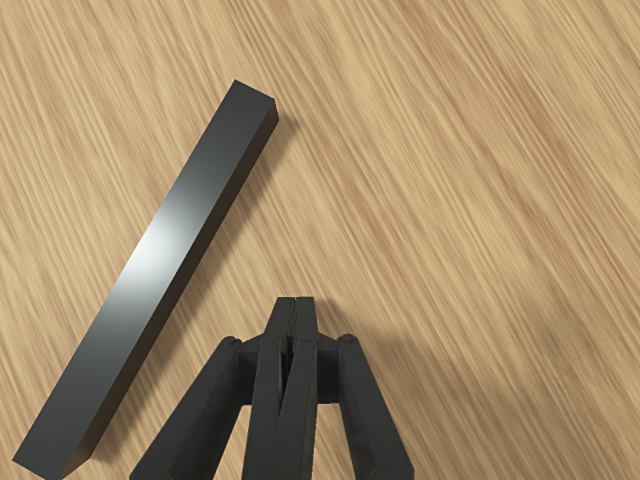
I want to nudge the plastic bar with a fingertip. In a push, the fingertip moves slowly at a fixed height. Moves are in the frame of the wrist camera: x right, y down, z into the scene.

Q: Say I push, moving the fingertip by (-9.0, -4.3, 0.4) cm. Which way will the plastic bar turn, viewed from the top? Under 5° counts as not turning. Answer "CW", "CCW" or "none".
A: CCW

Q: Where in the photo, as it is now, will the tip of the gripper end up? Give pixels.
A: (117, 229)

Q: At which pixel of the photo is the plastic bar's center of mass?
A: (162, 269)

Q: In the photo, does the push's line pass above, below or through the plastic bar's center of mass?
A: Above it

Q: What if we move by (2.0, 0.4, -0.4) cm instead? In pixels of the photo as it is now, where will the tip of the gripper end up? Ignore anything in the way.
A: (336, 328)

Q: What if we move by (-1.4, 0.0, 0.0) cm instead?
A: (268, 317)

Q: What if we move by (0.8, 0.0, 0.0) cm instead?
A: (311, 317)

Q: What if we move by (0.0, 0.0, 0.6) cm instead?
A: (296, 315)
